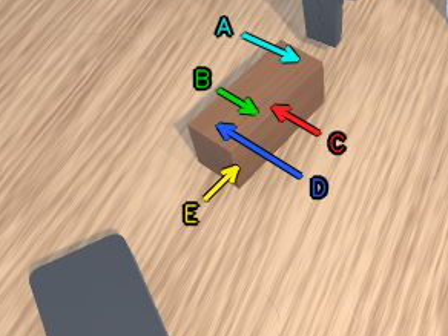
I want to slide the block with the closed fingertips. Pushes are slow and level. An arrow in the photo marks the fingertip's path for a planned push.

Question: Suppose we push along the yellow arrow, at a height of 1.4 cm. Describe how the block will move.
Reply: It slides along with almost no turn.
